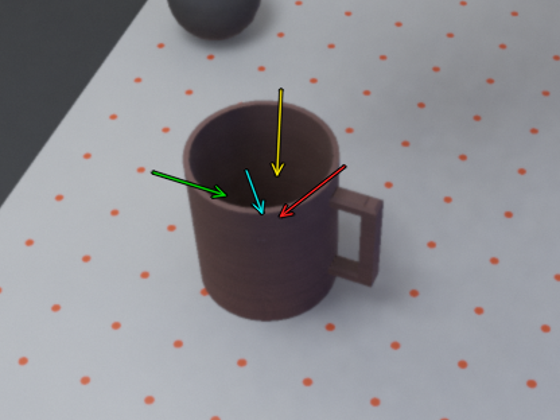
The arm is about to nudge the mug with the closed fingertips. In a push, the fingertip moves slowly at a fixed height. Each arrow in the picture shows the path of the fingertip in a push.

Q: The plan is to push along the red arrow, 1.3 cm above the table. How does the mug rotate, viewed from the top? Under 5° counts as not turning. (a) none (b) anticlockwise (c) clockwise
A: b
